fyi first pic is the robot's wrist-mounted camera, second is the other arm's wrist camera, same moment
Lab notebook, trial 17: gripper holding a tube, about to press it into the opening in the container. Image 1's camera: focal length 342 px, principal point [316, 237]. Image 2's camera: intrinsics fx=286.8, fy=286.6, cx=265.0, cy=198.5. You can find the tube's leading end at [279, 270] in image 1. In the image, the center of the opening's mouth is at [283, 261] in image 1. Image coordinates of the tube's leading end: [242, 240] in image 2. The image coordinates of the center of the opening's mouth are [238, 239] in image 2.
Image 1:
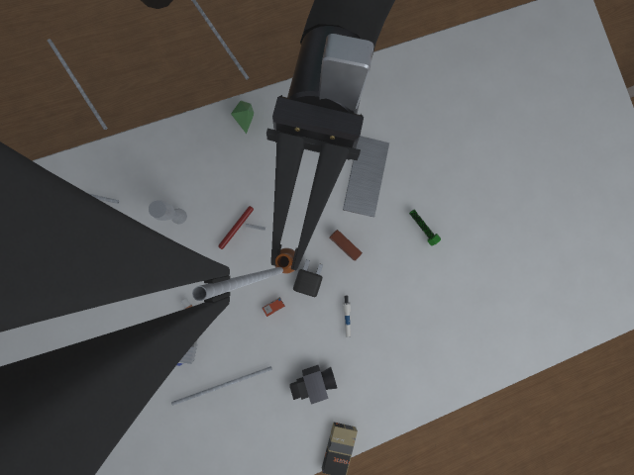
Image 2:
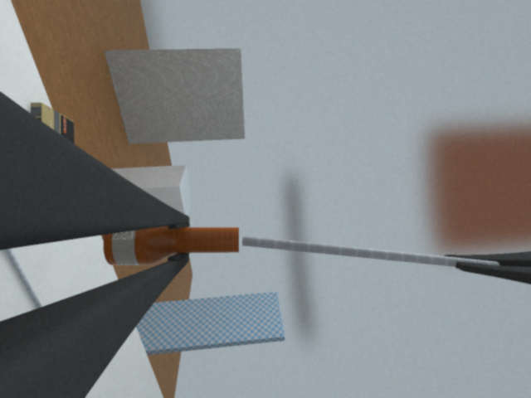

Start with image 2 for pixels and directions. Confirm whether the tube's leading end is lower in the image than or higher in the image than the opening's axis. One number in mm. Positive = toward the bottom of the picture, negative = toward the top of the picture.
0.4
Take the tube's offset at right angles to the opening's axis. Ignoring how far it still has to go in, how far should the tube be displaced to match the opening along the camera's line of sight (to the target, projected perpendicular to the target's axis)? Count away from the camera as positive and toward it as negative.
-7.5 mm
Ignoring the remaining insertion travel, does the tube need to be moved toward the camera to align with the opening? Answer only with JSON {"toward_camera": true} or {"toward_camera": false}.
{"toward_camera": true}
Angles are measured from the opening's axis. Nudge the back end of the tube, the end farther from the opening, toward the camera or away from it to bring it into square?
Toward the camera
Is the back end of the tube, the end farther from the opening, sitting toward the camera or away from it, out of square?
Away from it
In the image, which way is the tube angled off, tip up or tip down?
Tip up
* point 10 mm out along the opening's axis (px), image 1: [282, 262]
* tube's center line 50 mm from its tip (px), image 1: [266, 274]
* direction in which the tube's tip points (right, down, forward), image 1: [0.08, 0.04, 1.00]
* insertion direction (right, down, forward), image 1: [-0.03, 0.05, 1.00]
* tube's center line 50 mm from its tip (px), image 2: [328, 249]
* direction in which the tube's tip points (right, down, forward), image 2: [-0.99, -0.12, -0.11]
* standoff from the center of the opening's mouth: 2.0 mm
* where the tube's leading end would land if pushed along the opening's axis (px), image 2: [239, 240]
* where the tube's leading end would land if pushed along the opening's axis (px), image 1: [279, 270]
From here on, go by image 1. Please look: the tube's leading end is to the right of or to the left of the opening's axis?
left
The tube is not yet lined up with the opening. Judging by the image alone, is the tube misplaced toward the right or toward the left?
Toward the left
